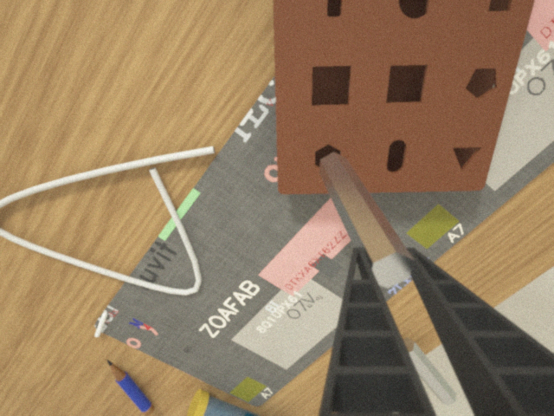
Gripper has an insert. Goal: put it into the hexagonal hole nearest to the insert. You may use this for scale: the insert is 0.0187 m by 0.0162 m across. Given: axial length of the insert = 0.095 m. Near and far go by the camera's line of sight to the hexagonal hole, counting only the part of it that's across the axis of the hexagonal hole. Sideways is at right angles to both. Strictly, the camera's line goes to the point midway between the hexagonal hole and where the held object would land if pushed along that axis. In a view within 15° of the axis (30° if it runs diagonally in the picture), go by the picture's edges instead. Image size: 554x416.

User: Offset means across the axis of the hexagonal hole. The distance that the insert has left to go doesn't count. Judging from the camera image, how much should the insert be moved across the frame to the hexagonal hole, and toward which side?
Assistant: 1 mm toward the left
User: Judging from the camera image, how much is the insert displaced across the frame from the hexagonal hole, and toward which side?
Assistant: 1 mm toward the right
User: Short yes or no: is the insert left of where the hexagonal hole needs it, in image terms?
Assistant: No
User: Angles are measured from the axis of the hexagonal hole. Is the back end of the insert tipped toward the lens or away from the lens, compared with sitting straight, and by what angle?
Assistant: Away from the lens, 7.1°
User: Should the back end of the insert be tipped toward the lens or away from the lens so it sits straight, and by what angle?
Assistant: Toward the lens, 7.1°
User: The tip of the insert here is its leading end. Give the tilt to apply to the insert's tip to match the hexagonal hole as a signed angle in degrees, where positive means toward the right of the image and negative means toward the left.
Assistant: +4.3°
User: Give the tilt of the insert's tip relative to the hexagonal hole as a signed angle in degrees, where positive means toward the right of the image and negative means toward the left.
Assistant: -4.3°
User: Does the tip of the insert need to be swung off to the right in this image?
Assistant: Yes.
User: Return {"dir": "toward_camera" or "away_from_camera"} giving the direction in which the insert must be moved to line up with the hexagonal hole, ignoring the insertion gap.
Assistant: {"dir": "away_from_camera"}
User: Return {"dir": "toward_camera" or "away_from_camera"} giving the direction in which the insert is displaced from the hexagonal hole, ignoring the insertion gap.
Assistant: {"dir": "toward_camera"}
